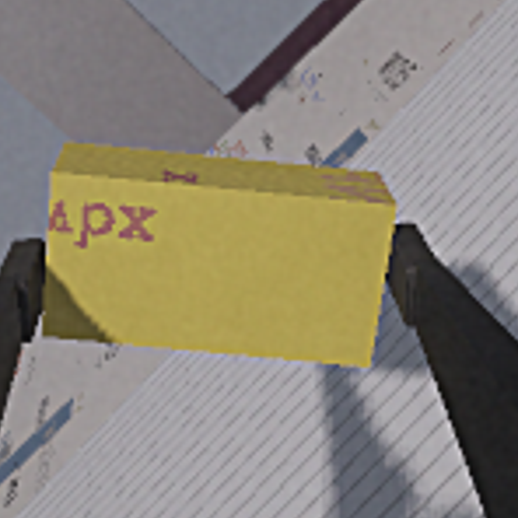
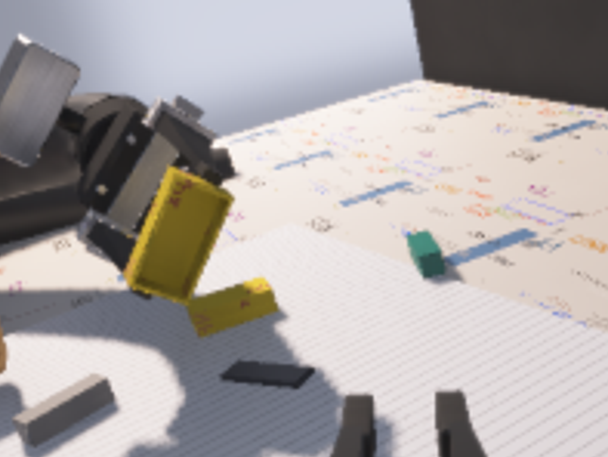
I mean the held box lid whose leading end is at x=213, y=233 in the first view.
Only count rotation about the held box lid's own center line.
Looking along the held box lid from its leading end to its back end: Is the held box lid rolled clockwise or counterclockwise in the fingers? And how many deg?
counterclockwise, 8 degrees
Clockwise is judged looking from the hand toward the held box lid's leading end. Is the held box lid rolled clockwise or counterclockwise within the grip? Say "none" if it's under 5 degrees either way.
clockwise
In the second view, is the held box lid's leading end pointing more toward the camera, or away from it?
toward
